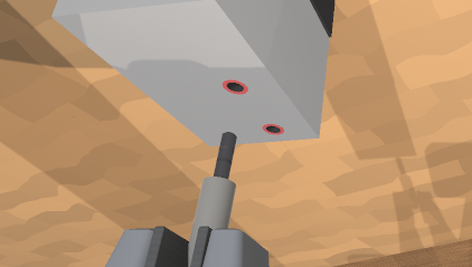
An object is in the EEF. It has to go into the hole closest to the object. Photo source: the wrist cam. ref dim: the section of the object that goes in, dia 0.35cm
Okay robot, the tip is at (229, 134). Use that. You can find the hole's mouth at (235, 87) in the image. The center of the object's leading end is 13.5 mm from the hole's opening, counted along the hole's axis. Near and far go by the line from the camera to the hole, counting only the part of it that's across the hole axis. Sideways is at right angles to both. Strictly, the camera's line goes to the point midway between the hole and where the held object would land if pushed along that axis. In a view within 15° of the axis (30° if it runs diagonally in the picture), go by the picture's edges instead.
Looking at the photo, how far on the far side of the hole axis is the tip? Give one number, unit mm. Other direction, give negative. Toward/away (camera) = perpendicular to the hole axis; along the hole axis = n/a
1.4
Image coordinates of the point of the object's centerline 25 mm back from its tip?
(211, 224)
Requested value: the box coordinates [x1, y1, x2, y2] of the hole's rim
[226, 82, 243, 91]
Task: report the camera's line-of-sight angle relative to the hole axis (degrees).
57.1°
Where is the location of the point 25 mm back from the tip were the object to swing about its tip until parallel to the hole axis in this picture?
(213, 225)
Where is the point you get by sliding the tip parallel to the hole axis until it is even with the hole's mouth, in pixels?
(237, 90)
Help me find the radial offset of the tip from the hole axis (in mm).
1.6 mm
